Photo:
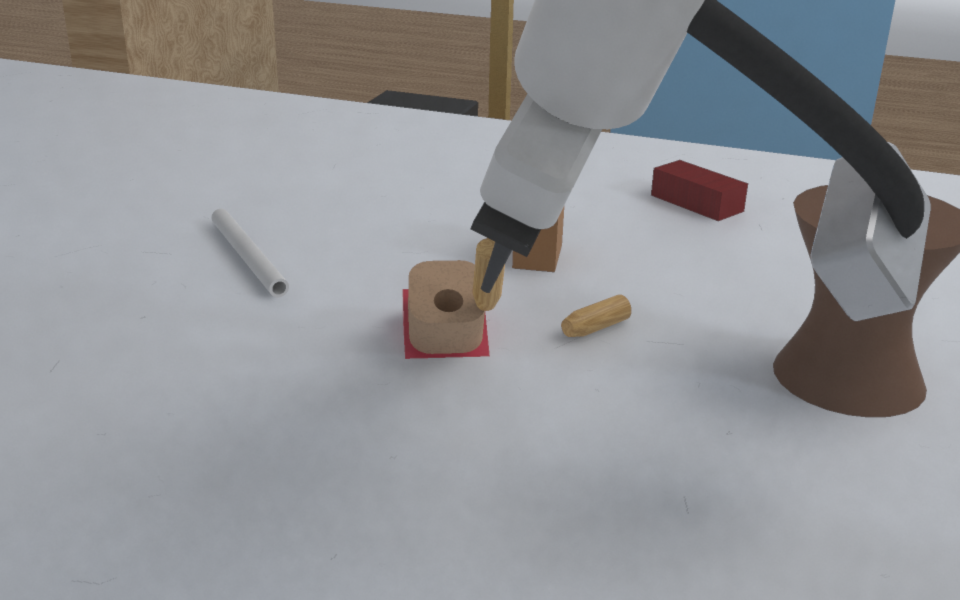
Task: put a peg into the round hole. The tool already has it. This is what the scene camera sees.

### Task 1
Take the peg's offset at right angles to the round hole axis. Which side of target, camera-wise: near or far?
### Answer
Near.
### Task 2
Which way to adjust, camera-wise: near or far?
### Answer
Far.
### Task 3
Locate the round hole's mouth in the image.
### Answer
x=448, y=300
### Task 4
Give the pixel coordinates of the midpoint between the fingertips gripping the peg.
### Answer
x=493, y=274
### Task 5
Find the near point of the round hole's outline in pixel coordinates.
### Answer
x=447, y=312
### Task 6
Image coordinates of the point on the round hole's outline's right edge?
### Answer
x=463, y=301
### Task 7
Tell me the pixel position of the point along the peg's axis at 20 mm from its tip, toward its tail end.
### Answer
x=488, y=276
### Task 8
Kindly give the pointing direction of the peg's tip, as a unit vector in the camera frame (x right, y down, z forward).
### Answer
[-0.06, 0.63, 0.77]
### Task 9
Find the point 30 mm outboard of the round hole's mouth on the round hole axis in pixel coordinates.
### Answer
x=450, y=259
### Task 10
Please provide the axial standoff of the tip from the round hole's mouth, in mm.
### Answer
1.6
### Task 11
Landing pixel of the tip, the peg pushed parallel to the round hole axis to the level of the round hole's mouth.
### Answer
x=485, y=305
